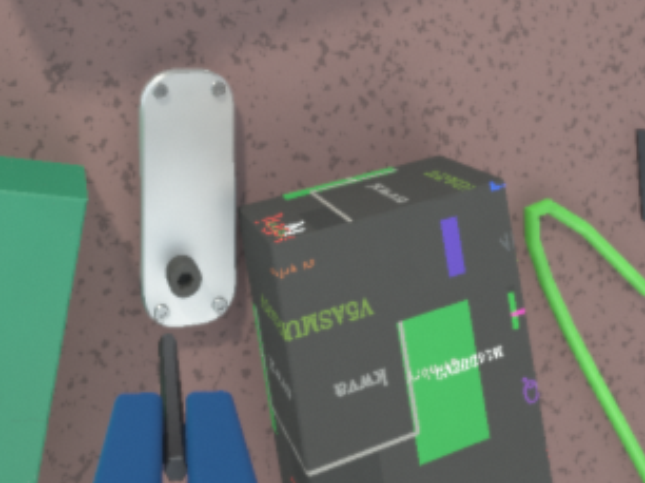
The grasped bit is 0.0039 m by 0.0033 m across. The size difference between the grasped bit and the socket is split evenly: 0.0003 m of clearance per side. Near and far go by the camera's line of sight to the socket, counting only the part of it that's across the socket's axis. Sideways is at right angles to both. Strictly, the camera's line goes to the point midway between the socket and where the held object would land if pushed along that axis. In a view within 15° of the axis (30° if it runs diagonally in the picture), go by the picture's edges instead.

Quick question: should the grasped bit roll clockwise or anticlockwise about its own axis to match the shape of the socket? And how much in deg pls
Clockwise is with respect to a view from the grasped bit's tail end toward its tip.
Unclear from this view: somewhere between 20° clockwise and 16° anticlockwise. A closer look or another angle would help.
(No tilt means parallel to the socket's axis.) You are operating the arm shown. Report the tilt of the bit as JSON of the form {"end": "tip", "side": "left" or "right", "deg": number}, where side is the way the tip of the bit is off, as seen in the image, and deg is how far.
{"end": "tip", "side": "right", "deg": 7}
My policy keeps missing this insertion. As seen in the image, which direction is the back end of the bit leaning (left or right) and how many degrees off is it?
Left, 7 degrees
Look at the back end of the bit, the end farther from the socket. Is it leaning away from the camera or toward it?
Toward it
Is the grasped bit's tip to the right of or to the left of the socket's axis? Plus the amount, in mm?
8.8 mm left
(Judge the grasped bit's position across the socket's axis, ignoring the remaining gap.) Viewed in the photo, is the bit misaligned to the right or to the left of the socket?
Left
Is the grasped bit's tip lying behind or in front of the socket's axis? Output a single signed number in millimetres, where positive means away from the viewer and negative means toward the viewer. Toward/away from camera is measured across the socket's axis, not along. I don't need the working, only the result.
-8.8
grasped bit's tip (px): (167, 341)
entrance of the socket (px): (185, 281)
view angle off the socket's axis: 29°
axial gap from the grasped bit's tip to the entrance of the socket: 33.5 mm
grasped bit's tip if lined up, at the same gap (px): (220, 359)
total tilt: 9°
